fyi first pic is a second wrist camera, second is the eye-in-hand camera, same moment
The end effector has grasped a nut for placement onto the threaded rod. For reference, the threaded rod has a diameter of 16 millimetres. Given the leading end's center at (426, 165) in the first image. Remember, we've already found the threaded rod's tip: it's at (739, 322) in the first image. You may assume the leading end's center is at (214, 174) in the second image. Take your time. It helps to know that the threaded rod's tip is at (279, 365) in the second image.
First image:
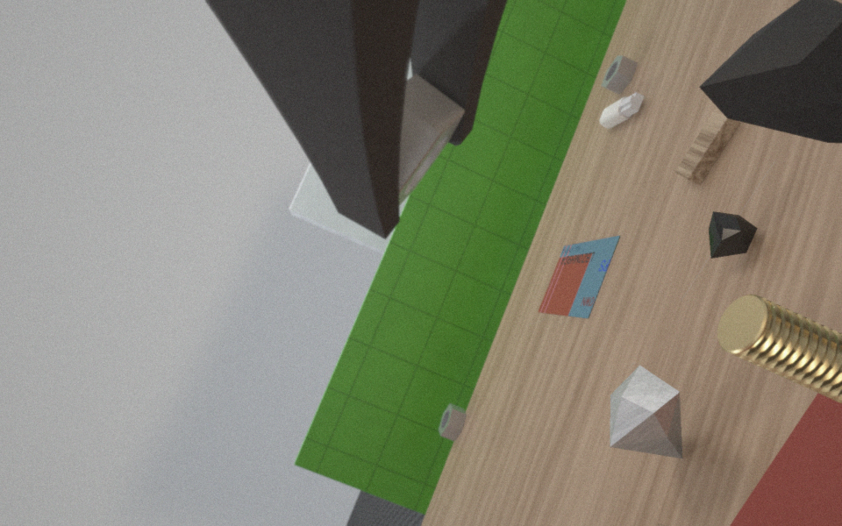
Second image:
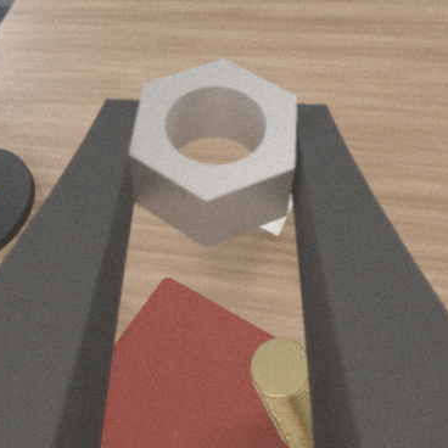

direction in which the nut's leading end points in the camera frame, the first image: [0.80, 0.60, 0.01]
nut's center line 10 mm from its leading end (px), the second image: (215, 137)
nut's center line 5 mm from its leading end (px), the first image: (408, 152)

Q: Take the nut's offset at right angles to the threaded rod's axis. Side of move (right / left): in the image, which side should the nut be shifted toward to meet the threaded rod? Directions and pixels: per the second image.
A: Left

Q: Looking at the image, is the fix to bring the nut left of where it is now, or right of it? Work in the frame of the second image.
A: The fix is to bring it left.
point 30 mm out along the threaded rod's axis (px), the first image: (631, 273)
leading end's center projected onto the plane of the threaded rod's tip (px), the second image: (292, 366)
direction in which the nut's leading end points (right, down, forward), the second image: [-0.02, 0.68, 0.74]

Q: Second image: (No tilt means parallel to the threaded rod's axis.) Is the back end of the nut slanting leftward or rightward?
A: It slants rightward.

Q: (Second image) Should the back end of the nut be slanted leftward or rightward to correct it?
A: It should be slanted leftward.
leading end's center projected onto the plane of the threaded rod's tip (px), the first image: (742, 309)

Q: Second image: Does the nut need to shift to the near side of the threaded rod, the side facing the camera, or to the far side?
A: far
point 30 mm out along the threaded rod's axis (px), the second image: (256, 313)

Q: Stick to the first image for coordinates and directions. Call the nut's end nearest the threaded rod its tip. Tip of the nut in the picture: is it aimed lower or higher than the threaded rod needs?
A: lower

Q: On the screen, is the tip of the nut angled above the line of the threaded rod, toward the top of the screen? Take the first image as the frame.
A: No

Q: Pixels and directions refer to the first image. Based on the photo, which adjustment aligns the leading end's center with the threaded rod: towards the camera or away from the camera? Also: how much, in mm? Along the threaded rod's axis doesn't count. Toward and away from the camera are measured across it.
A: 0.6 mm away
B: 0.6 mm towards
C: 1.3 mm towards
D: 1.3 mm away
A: C

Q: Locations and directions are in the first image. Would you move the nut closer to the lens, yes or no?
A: Yes
